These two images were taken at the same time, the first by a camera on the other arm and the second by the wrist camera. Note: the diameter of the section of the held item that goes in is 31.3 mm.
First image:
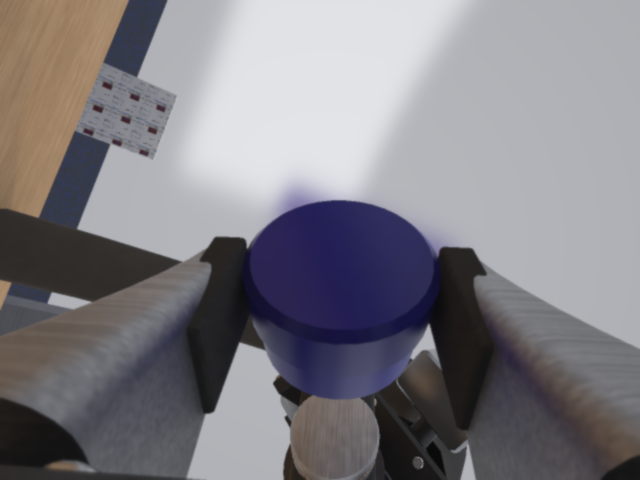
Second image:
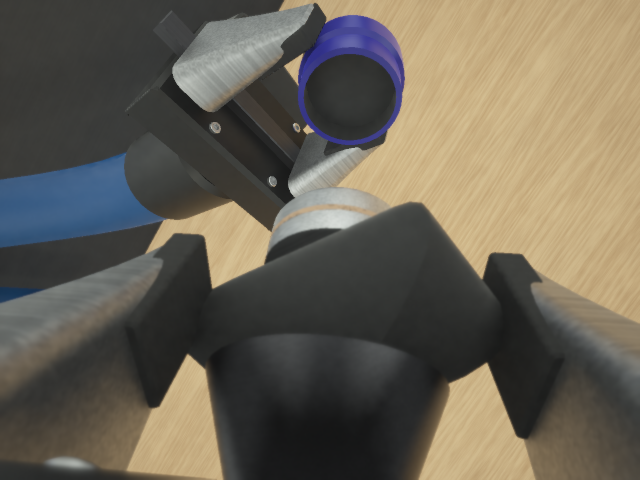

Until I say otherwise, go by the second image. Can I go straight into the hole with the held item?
Yes. It's lined up and straight, so guide it straight in.

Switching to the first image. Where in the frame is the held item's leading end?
[334, 430]

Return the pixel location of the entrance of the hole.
[338, 326]

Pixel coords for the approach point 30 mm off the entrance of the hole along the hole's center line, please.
[336, 386]

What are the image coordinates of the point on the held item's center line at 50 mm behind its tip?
[333, 478]

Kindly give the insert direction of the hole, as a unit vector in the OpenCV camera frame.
[0.00, -0.74, -0.67]

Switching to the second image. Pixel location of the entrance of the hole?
[349, 101]

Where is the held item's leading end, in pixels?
[339, 234]

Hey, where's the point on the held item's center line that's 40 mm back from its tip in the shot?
[323, 412]

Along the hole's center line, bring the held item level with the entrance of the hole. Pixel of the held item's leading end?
[349, 101]

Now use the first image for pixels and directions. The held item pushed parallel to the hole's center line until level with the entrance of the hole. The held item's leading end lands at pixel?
[338, 326]
